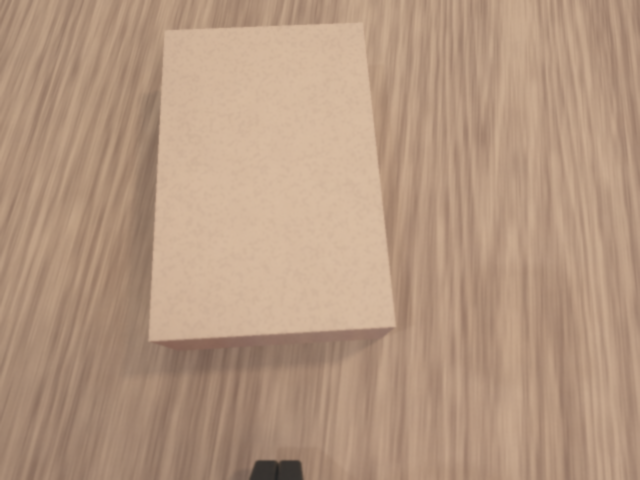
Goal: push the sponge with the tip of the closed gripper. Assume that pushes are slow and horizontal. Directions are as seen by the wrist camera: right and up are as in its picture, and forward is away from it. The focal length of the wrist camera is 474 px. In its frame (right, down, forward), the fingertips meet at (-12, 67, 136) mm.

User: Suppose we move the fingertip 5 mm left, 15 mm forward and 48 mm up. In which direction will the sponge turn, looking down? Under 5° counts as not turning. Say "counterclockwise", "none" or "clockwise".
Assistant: none

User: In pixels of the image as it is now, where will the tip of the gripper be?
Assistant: (267, 301)

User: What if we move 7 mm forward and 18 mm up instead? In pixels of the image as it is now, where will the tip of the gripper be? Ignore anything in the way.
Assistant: (280, 403)

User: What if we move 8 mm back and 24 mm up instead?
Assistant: (276, 399)
